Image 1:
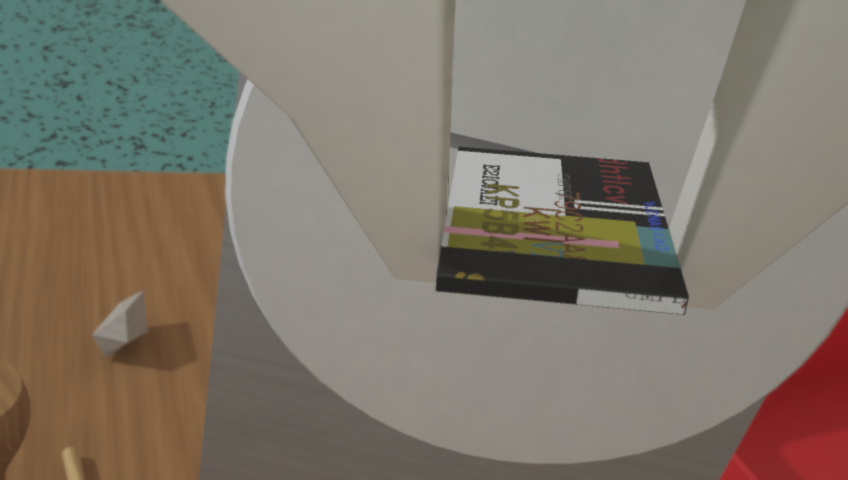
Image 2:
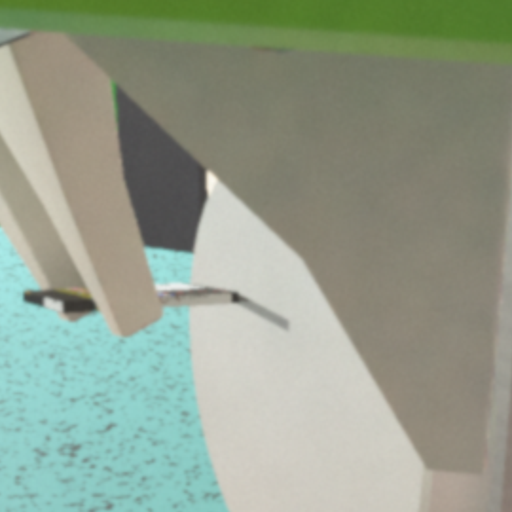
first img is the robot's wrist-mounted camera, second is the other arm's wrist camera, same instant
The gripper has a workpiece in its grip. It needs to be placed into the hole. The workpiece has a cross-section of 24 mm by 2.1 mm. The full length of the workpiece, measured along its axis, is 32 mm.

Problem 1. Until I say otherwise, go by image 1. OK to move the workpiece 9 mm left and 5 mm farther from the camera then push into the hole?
No. Tilt the workpiece's tail end 3 deg farther from the camera, pivoting on its leading end. Roll it 9 deg clockwise, as seen from its tail end. Then make that move, and guide it straight in.

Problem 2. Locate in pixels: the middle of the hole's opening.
[484, 148]

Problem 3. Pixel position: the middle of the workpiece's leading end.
[552, 161]

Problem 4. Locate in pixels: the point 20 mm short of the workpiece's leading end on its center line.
[556, 235]

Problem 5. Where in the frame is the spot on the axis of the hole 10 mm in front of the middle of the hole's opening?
[480, 180]

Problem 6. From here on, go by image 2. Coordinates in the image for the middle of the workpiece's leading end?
[211, 292]

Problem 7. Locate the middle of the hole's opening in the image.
[260, 311]

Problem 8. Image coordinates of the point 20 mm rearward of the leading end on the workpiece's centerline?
[108, 298]

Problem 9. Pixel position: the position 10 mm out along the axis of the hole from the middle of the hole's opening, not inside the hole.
[215, 316]

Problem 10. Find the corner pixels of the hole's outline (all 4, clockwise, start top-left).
[234, 291], [289, 320], [289, 332], [234, 302]

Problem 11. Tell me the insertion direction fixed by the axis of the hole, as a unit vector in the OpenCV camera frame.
[0.83, -0.16, 0.53]

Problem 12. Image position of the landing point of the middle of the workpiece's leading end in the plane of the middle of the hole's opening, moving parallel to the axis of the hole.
[278, 285]

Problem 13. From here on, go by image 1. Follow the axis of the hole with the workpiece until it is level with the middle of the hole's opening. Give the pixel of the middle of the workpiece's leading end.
[550, 116]
